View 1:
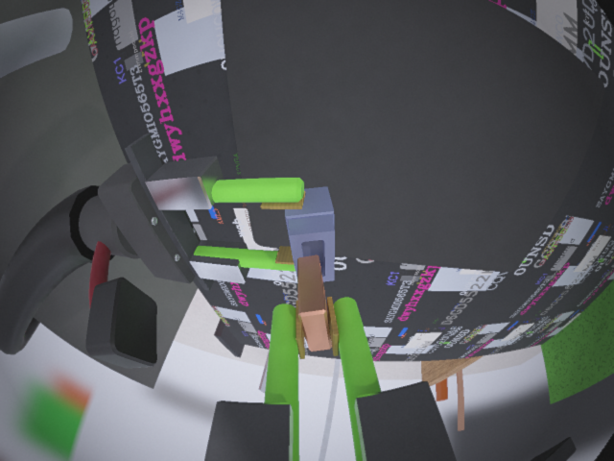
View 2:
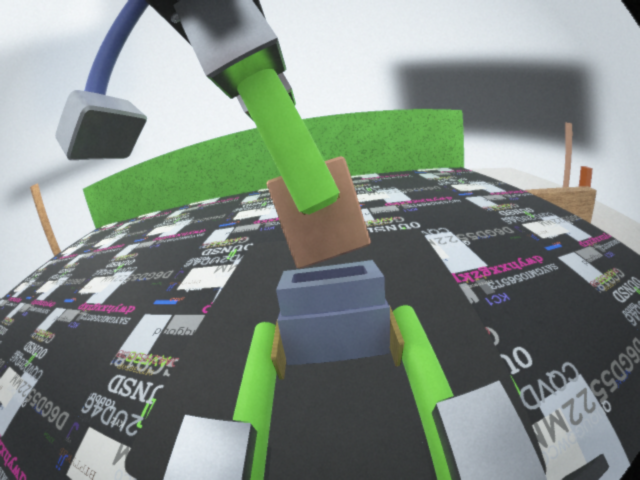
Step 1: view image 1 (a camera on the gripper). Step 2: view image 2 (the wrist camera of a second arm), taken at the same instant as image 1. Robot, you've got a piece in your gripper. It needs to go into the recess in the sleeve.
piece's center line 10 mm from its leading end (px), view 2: [324, 228]
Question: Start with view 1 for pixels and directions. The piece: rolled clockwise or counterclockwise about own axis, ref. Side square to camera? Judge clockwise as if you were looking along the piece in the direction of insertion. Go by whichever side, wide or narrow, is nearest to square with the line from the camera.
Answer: counterclockwise
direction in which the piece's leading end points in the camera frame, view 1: [0.00, -0.53, 0.85]
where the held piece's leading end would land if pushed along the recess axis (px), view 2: [335, 274]
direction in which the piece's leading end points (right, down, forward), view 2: [0.32, 0.93, 0.19]
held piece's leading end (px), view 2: [333, 254]
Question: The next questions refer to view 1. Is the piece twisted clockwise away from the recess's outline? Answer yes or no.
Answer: No
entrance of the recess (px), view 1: [314, 261]
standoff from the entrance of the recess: 7.9 mm
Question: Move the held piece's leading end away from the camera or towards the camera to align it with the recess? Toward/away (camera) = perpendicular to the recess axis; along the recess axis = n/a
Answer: towards
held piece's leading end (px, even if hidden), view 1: [312, 277]
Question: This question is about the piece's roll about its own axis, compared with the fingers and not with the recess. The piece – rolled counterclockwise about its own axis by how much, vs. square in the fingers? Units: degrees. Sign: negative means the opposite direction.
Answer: +4
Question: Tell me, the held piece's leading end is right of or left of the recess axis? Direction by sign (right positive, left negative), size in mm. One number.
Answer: -2.0
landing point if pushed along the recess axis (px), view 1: [310, 264]
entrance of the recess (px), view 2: [329, 274]
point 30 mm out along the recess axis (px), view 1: [320, 316]
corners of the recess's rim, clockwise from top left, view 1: [301, 242], [324, 239], [325, 276], [306, 278]
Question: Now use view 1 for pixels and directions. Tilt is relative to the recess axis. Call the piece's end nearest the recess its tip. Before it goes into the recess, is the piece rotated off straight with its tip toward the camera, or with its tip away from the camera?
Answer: It's rotated with its tip away from the camera.
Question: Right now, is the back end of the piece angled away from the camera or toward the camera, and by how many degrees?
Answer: Toward the camera, 11 degrees
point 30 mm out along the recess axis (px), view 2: [318, 194]
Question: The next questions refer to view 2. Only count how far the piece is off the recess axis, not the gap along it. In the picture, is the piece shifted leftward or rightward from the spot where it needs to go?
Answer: It's shifted rightward.
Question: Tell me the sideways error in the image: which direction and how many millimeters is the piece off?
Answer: Right, 2.4 mm
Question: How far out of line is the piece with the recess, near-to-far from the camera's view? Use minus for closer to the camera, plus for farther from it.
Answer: -1.9 mm
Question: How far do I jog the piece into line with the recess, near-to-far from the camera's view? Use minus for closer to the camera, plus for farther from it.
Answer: +1.9 mm
